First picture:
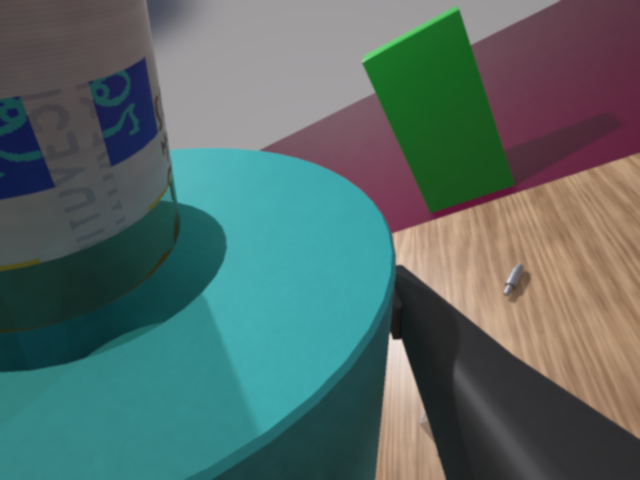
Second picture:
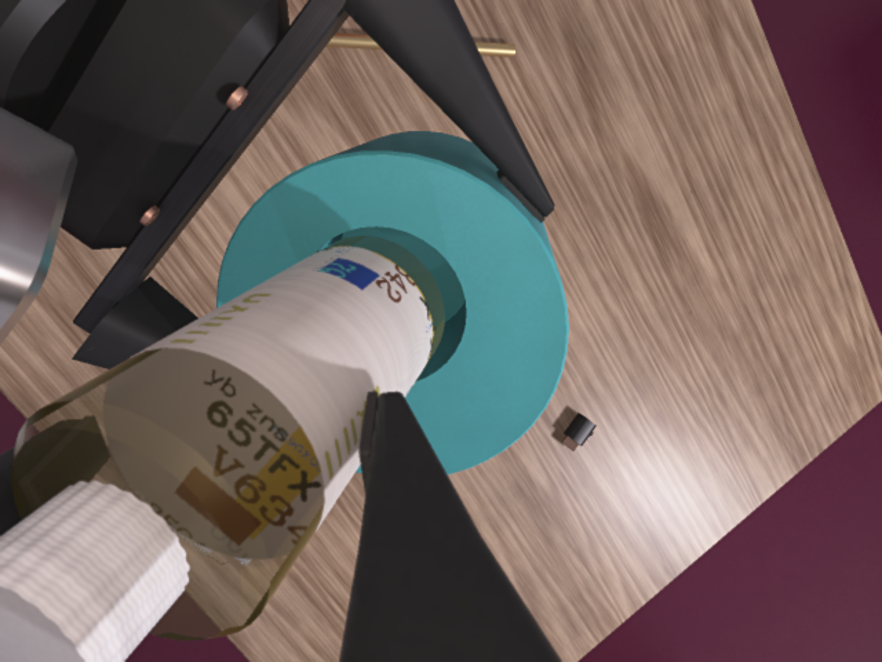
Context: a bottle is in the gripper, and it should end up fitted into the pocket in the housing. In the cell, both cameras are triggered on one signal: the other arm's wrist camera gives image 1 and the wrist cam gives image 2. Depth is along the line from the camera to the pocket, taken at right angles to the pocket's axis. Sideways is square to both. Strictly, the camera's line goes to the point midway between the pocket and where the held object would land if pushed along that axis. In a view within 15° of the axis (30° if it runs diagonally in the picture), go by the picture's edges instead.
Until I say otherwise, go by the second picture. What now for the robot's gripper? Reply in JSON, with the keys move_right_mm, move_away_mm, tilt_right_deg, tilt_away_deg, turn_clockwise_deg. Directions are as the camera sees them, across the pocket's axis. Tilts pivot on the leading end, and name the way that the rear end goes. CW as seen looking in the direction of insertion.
{"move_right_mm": 1.6, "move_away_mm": 2.7, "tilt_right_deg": 8, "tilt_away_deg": -5, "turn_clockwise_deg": 0}
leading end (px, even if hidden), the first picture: (57, 244)
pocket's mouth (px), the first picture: (93, 262)
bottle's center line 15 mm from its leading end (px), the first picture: (14, 145)
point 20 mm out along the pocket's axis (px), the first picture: (35, 131)
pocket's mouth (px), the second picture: (381, 311)
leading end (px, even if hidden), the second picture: (376, 306)
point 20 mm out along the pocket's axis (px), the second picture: (360, 348)
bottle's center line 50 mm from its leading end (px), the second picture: (241, 432)
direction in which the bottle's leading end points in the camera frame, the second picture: [0.27, -0.40, 0.88]
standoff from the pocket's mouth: 5 mm
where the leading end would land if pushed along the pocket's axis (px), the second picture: (380, 298)
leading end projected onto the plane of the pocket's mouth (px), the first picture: (70, 272)
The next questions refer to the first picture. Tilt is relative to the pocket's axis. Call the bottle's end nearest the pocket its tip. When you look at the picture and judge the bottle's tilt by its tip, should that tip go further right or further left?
The tip should go further right.
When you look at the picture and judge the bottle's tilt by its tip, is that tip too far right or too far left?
The tip is too far left.
